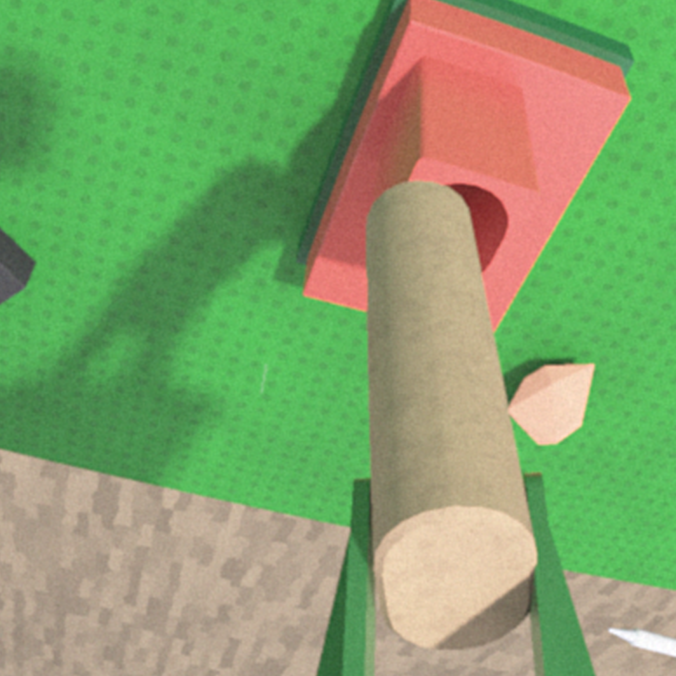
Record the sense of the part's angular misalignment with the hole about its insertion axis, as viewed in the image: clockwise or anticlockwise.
anticlockwise

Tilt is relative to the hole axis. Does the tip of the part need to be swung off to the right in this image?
Yes.

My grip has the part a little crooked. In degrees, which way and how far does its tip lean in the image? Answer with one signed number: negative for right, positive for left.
3.2°

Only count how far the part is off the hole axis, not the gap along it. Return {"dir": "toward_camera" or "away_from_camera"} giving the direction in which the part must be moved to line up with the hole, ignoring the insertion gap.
{"dir": "away_from_camera"}

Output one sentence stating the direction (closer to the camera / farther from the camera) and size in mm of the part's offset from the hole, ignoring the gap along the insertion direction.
The part is 21 mm closer to the camera.

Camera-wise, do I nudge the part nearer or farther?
farther

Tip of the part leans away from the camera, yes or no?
Yes

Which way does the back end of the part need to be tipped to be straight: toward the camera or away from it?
The back end needs to be tipped away from the camera.

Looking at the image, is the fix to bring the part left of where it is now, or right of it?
The fix is to bring it right.

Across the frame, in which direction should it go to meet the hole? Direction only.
right
